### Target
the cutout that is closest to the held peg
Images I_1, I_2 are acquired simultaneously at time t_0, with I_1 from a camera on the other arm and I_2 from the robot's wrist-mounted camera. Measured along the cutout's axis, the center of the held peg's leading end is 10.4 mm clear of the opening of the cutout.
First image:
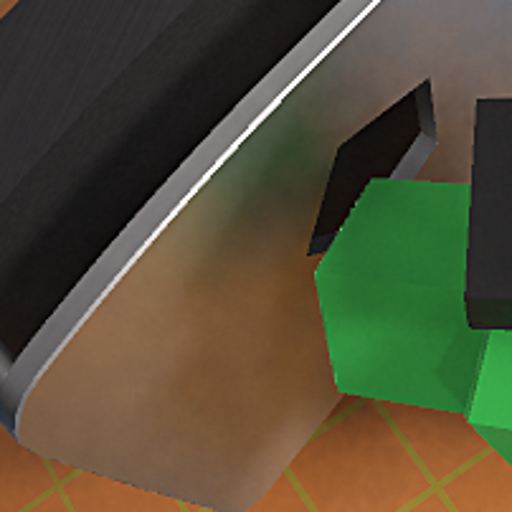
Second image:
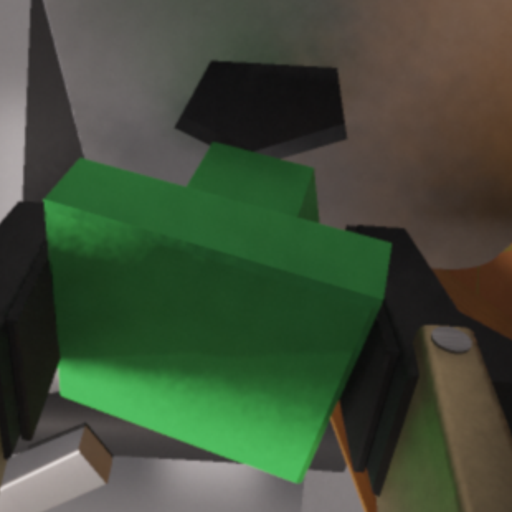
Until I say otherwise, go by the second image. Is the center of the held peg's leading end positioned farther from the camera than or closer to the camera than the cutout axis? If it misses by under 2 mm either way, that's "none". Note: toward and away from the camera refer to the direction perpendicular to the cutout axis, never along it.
farther
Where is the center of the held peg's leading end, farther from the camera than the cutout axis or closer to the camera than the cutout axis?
farther
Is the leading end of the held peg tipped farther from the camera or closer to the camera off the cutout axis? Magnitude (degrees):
farther, 25°
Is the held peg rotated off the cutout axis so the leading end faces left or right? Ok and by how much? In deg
right, 13°
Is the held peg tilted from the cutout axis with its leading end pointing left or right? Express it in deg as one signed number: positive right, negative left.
13
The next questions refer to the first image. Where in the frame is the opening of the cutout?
(378, 174)
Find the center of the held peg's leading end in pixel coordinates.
(363, 287)
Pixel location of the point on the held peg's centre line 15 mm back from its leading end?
(455, 298)
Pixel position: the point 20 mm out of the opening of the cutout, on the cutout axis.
(478, 242)
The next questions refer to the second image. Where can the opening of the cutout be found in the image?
(263, 116)
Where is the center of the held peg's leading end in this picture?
(252, 206)
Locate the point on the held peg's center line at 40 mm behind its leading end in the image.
(188, 352)
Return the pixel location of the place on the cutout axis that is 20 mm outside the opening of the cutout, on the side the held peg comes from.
(259, 211)
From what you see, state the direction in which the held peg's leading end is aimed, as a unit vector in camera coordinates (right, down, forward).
[0.35, -0.61, 0.71]
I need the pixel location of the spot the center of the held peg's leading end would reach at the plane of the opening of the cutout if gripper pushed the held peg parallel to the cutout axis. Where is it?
(254, 163)
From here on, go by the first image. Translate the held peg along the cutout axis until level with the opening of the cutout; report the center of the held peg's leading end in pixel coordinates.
(312, 249)
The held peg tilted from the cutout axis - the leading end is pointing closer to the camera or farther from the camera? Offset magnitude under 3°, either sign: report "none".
farther
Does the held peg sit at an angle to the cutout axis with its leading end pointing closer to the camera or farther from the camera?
farther
